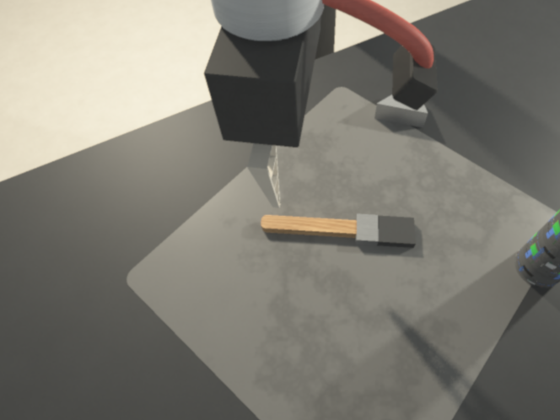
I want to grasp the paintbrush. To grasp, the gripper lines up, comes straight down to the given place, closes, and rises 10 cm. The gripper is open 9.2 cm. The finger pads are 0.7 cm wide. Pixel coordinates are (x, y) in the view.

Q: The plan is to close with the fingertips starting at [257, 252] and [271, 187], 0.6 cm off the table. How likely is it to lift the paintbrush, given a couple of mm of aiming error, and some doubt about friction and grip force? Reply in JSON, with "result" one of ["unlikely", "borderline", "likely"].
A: {"result": "borderline"}
